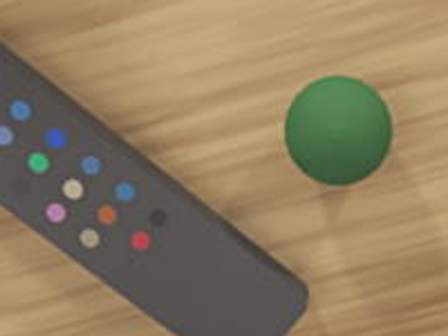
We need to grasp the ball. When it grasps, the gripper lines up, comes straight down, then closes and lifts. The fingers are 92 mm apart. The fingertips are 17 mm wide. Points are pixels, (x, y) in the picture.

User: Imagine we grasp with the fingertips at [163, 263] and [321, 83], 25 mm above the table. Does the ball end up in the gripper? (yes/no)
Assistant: no
